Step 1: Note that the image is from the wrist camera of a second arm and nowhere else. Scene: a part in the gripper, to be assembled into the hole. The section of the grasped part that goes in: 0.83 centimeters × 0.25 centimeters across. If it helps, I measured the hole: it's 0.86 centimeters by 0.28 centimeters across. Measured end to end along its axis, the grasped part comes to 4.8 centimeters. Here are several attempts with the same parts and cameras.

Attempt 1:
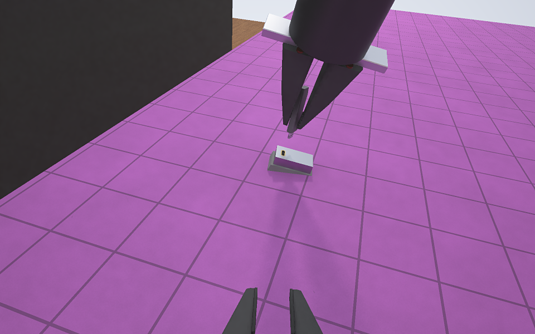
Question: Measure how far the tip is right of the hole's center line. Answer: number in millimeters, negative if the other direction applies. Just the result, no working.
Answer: 1

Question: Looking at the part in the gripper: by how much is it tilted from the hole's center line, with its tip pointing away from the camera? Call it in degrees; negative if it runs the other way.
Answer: -5.4

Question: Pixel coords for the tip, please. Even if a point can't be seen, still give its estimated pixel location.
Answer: (289, 137)

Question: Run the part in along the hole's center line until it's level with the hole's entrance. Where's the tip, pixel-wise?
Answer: (286, 147)

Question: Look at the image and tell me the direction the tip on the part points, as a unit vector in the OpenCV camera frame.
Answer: [-0.21, 0.84, 0.51]

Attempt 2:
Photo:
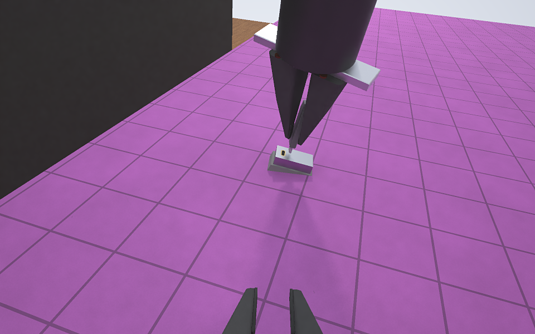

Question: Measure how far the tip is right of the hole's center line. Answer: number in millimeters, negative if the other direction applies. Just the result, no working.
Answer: 5

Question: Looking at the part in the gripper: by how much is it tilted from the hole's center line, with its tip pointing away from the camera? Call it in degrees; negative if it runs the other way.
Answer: -4.4

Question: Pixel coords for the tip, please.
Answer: (289, 151)

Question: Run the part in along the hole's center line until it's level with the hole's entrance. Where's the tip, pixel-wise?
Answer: (288, 154)

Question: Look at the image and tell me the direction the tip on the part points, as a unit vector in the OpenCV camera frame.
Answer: [-0.25, 0.81, 0.52]

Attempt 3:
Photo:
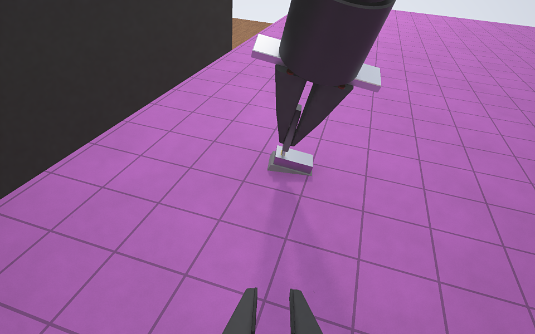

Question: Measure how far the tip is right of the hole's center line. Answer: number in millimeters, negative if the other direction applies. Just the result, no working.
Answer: 0

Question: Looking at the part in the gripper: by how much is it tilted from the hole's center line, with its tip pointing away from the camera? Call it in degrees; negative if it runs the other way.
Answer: 1.7

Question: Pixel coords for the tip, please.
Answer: (283, 153)

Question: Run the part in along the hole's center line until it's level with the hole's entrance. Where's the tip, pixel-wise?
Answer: (283, 154)

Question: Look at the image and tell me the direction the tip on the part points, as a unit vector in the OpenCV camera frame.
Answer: [-0.23, 0.76, 0.61]

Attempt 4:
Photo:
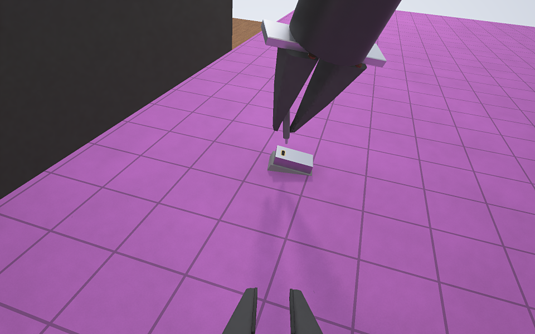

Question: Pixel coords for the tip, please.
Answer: (286, 141)

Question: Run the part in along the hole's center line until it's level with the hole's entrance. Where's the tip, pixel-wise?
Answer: (283, 152)

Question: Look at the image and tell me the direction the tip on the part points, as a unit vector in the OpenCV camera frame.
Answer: [0.05, 0.81, 0.58]

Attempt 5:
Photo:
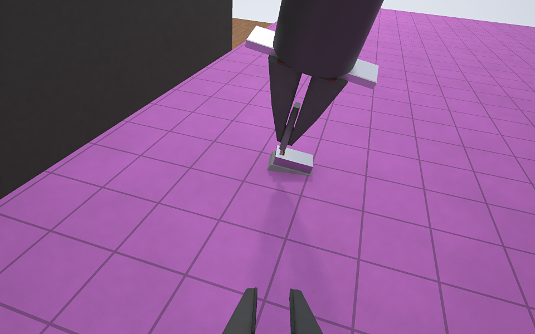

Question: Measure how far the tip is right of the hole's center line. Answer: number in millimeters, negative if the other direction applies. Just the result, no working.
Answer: -2

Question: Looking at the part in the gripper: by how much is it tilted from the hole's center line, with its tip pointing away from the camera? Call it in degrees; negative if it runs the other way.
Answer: 0.0

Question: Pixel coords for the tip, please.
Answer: (281, 153)

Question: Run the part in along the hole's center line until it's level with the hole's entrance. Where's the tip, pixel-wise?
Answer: (280, 156)

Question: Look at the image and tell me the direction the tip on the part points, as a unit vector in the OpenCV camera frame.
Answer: [-0.24, 0.77, 0.59]
